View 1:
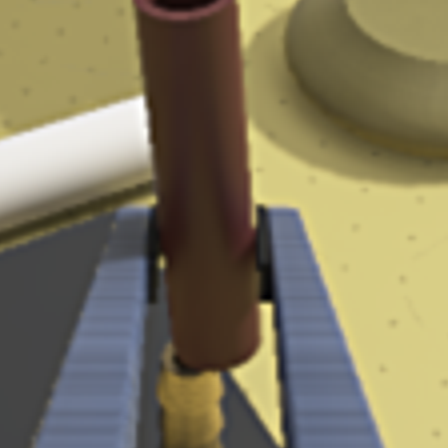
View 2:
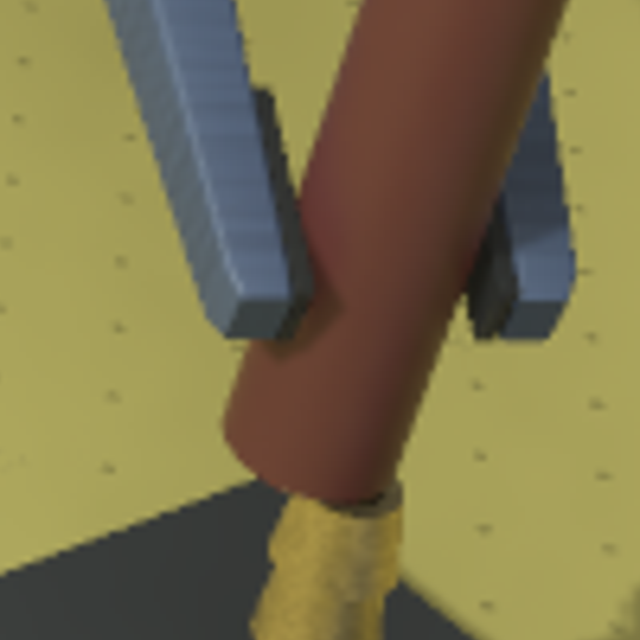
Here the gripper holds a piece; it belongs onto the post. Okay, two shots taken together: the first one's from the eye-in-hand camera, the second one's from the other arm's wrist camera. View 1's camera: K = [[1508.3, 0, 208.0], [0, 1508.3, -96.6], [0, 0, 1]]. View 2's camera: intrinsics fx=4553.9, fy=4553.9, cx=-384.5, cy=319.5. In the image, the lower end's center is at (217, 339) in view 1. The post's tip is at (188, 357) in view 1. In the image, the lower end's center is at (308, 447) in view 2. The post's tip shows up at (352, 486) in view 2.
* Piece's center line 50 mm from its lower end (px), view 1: (186, 6)
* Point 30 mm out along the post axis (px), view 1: (187, 178)
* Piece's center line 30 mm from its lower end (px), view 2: (446, 53)
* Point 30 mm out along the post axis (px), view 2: (453, 85)
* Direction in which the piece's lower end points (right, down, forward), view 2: [-0.18, 0.79, 0.59]
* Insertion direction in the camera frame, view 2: [-0.11, 0.81, 0.57]
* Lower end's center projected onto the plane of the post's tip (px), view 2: (299, 486)
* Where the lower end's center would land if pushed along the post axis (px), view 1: (217, 356)
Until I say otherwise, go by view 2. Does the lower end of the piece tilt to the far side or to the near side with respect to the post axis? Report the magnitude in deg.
Far side, 0.5 degrees
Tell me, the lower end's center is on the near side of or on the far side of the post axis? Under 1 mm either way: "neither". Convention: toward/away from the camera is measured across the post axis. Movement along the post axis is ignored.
Near side
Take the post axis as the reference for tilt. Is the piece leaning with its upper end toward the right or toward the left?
Its upper end is leaning toward the right.
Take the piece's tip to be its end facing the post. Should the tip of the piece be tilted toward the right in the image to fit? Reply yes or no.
yes
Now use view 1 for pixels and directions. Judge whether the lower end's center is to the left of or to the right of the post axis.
Right
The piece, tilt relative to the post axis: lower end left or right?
Right
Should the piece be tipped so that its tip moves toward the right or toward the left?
Its tip should move toward the left.
